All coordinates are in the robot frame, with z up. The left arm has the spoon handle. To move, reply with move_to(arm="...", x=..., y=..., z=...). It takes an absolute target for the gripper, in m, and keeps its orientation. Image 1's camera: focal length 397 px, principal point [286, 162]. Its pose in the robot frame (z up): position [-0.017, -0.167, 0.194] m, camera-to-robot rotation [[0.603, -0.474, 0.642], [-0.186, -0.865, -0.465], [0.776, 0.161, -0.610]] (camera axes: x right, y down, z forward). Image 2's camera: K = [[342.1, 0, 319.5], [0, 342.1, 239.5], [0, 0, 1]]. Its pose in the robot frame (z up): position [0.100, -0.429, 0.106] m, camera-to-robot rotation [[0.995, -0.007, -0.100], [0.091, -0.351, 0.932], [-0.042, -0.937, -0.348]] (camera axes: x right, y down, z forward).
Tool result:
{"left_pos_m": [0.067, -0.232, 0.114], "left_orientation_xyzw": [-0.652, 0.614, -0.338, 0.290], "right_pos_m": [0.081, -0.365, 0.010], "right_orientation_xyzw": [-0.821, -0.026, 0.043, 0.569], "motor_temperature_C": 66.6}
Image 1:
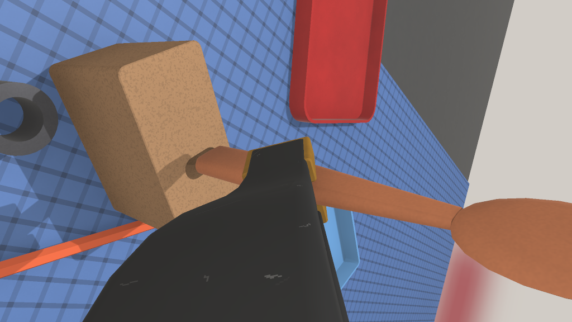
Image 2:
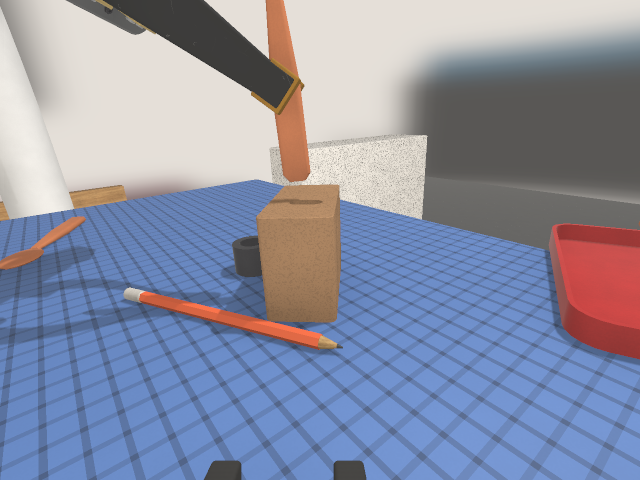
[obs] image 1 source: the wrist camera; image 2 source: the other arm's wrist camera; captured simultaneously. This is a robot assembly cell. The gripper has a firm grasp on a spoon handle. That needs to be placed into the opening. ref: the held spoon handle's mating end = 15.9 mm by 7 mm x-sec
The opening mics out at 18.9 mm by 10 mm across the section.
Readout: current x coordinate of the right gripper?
0.081
